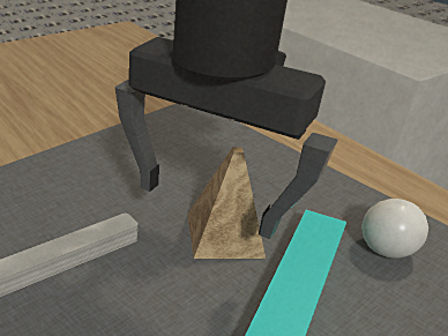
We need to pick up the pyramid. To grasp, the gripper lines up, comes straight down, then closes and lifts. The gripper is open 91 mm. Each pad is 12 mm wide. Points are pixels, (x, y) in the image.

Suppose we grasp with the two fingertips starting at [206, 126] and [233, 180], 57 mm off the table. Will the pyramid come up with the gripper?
No
